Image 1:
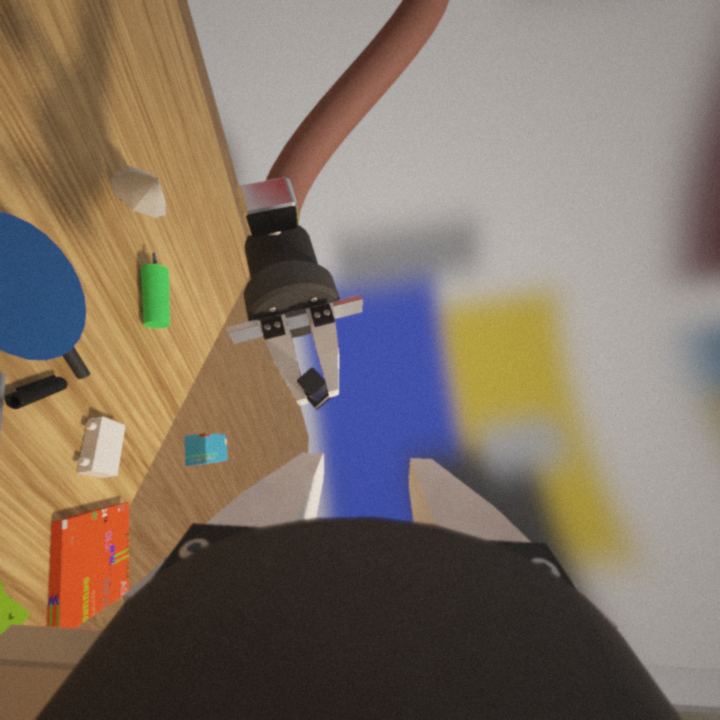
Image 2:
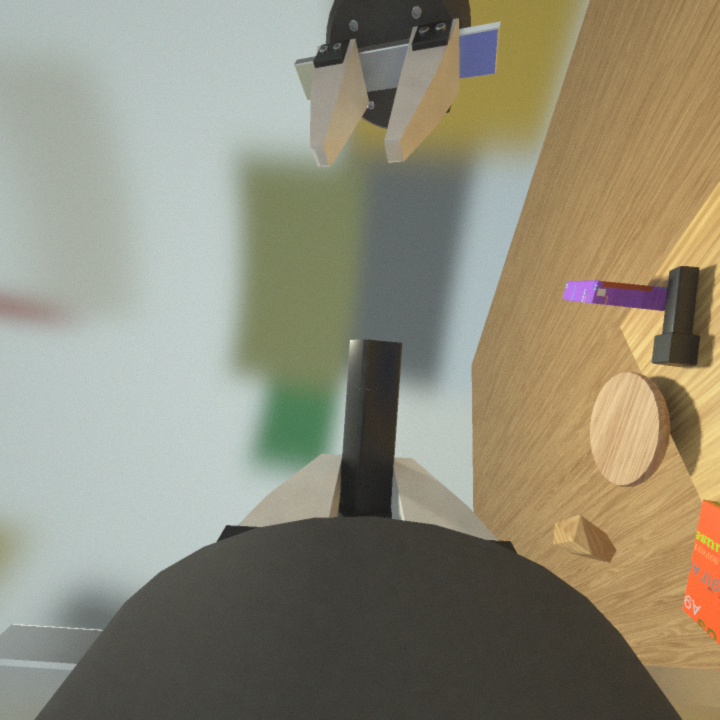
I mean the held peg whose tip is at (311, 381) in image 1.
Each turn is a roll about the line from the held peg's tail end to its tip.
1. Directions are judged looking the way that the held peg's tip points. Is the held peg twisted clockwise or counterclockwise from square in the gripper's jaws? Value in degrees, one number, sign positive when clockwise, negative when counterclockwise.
26
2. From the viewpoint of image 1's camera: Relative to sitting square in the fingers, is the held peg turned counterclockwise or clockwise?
Counterclockwise
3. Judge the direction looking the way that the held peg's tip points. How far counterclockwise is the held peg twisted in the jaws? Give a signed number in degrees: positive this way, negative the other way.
-26
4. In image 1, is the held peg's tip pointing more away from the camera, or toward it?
Toward
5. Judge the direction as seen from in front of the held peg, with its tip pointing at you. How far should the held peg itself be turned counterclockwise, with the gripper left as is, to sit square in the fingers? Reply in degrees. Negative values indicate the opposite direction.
-26
